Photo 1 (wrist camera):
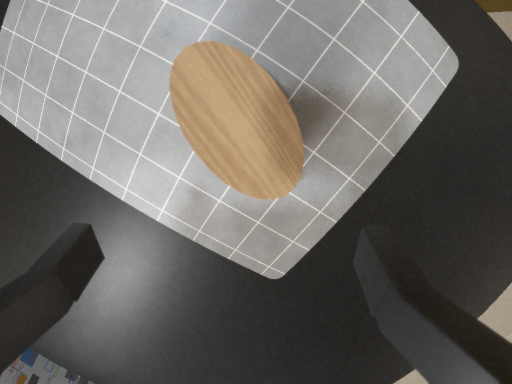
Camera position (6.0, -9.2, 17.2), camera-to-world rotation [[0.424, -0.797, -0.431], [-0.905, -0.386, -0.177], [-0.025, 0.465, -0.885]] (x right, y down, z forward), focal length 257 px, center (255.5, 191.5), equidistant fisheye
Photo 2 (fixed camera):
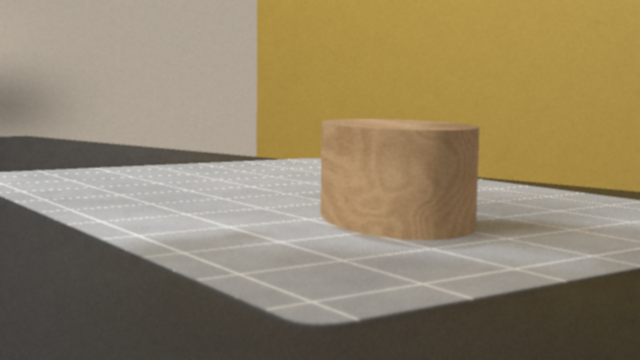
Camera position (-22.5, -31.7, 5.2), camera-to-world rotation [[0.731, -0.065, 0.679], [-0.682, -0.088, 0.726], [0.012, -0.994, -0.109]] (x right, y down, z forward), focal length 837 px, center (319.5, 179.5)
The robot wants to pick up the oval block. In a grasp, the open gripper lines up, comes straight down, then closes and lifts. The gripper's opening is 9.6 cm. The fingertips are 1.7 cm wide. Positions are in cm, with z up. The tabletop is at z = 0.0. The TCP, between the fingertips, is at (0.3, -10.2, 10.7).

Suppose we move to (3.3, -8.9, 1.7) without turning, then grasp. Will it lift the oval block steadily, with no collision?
Yes.

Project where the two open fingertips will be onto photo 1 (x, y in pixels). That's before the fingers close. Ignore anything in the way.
(163, 110) and (318, 105)

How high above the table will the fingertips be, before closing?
1.7 cm
